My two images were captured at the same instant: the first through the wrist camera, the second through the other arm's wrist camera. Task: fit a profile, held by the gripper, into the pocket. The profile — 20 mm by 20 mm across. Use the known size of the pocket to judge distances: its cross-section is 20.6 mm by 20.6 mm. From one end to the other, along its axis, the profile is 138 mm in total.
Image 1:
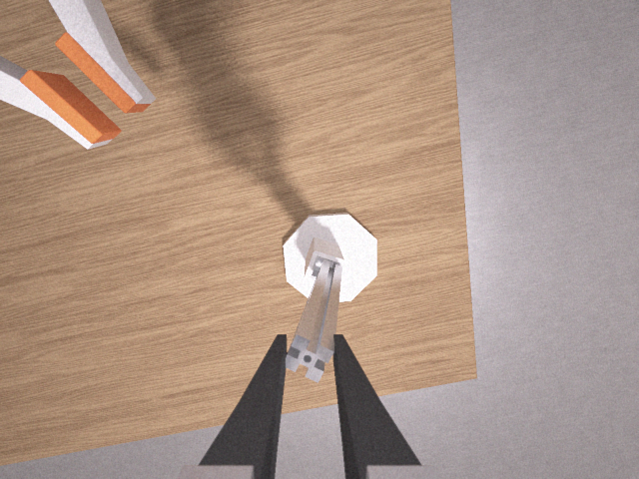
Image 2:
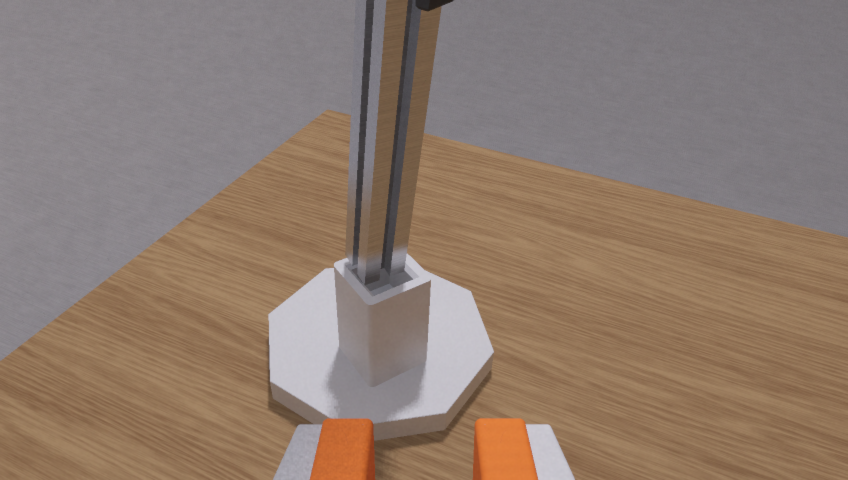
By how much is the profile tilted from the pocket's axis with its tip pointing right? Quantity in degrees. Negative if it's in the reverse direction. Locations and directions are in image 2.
-4
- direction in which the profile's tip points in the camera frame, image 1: [0.15, -0.21, 0.97]
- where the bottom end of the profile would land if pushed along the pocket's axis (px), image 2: (374, 266)

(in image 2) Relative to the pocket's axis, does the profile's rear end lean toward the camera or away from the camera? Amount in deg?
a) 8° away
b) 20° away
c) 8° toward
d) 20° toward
c

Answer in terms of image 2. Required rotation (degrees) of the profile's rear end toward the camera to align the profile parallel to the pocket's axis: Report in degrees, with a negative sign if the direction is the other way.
-8
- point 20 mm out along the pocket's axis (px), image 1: (325, 278)
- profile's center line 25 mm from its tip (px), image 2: (378, 224)

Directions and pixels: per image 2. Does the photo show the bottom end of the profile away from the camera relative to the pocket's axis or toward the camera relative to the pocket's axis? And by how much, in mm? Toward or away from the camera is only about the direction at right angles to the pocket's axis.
3.7 mm away
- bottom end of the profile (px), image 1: (329, 271)
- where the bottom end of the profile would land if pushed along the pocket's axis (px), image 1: (329, 270)
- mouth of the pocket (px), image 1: (324, 270)
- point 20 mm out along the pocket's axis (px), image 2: (381, 236)

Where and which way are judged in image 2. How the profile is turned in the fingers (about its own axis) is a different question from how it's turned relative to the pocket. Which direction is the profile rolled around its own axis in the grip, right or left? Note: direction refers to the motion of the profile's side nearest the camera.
left
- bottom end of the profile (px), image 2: (374, 263)

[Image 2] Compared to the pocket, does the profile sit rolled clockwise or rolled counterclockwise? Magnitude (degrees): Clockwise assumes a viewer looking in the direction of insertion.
3° clockwise
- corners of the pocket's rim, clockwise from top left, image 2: (350, 266), (389, 251), (413, 276), (374, 292)
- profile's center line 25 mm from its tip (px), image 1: (327, 280)
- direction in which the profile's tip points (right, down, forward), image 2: [-0.11, 0.69, 0.71]

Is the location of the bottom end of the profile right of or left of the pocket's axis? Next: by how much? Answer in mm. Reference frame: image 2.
3.4 mm left

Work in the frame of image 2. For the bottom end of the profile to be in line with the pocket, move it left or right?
right
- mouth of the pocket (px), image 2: (382, 271)
